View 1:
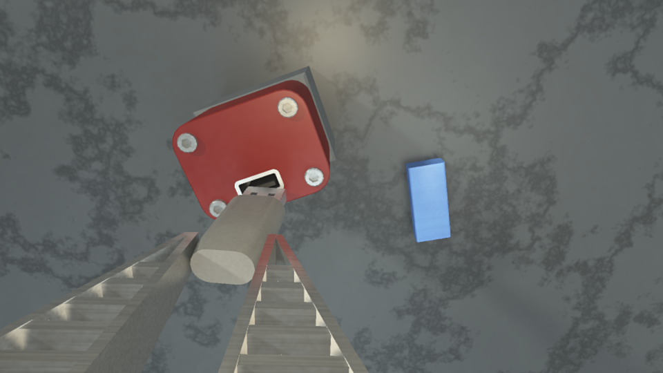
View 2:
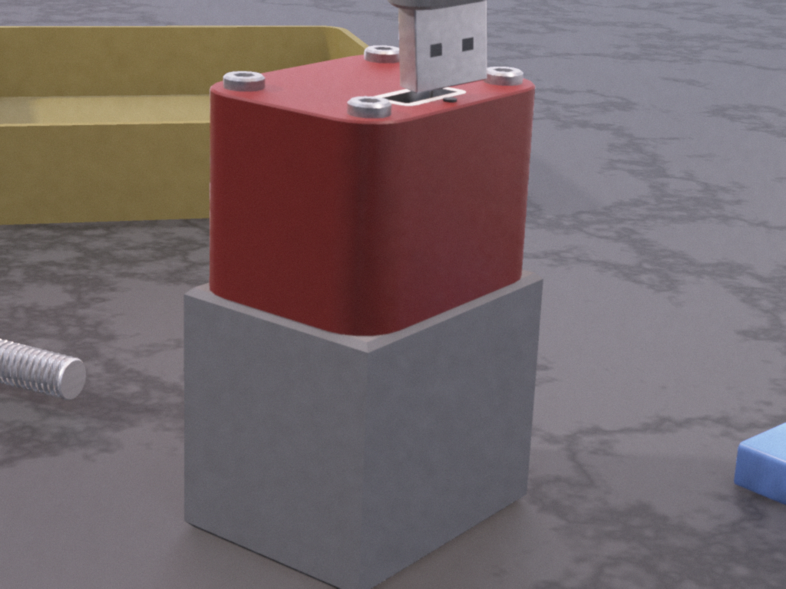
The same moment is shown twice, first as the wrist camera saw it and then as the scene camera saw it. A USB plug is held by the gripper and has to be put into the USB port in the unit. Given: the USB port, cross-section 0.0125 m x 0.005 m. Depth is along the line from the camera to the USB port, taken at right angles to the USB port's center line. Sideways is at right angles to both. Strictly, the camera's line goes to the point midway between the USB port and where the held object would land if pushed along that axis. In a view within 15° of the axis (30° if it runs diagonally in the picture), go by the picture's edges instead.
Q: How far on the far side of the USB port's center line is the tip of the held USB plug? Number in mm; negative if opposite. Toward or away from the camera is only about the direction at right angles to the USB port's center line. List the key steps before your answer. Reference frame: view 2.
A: View 2: tip at (443, 83), USB port at (419, 95)
View 1: tip at (267, 193), USB port at (259, 185)
Let g be the gap along the axis, d the offset away from view 2's camera, and s the offset to the right in view 2
s ≈ 3.3 mm
In view 2 it looks 1.8 mm out along the axis: 0.98 g + 0.2 d = 1.8
In view 1 it looks 1.3 mm out along the axis: 0.37 g - 0.92 d + 0.15 s = 1.3
Solving: g = 1.9 mm, d = -0.1 mm
Answer: -0.1

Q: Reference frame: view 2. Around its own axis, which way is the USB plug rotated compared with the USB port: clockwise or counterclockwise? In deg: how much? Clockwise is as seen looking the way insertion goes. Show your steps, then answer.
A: Across its tip, its midline runs from (407, 90) to (478, 76)
Matched to the USB port, that would run from (418, 93) to (468, 73)
So it's rolled about 21° clockwise
Answer: 21° clockwise

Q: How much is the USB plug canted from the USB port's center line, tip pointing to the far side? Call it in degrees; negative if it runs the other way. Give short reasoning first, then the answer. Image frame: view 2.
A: Tip at (443, 83)
10 mm back along its center line: (442, 13)
If it were straight, that would be at (447, 12)
The difference has a component of 0.9 px to the near side
At about 1.12 px/mm, that's 0.9 / 1.12 = 0.8 mm
Its rear end leans asin(0.8 / 10) = 5° that way, so its tip points to the far side
Answer: 5

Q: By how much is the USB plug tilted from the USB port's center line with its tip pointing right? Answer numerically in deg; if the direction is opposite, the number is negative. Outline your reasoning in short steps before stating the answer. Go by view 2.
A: Tip at (443, 83)
10 mm back along its center line: (442, 13)
If it were straight, that would be at (447, 12)
The difference has a component of 4.6 px left
At about 7.2 px/mm, that's 4.6 / 7.2 = 0.6 mm
Its rear end leans asin(0.6 / 10) = 3° that way, so its tip points right
Answer: 3

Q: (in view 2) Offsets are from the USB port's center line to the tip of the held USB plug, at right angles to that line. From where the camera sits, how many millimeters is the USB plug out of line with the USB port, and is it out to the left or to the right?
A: 3.3 mm, to the right

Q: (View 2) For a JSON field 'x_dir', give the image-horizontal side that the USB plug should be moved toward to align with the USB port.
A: left

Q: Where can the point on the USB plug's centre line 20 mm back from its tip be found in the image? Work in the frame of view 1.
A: (249, 222)

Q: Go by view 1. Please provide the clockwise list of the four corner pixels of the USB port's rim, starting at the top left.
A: (237, 184), (274, 172), (280, 186), (244, 198)

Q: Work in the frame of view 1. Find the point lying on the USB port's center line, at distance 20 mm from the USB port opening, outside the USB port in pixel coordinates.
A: (248, 210)

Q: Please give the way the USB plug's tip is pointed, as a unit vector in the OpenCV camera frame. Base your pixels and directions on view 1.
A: [0.09, -0.37, 0.93]

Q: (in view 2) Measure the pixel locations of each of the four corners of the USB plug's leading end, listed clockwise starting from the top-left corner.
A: (399, 86), (470, 72), (487, 79), (416, 94)

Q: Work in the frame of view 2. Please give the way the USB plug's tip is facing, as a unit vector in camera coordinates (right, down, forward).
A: [0.03, 0.92, 0.40]

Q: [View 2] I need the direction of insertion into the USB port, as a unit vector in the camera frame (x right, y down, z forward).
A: [-0.04, 0.94, 0.33]

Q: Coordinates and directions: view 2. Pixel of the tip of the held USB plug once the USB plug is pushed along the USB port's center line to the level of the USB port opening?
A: (443, 96)

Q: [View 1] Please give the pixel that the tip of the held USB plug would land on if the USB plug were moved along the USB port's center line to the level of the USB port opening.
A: (268, 191)

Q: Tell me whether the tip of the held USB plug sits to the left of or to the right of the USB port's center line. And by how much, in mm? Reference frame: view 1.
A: 3.2 mm right

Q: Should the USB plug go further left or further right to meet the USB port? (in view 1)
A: left
